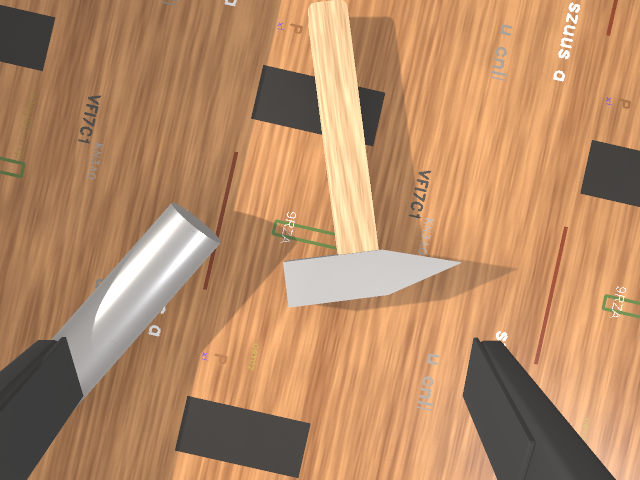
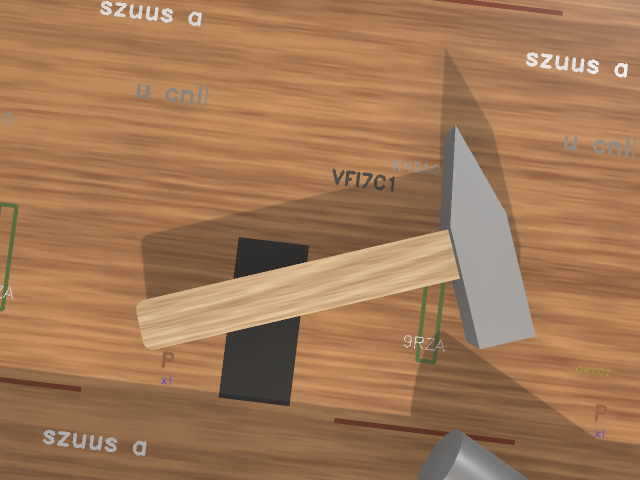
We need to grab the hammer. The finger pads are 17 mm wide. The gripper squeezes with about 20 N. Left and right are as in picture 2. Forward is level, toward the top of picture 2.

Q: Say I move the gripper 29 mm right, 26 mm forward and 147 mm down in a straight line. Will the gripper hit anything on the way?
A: No
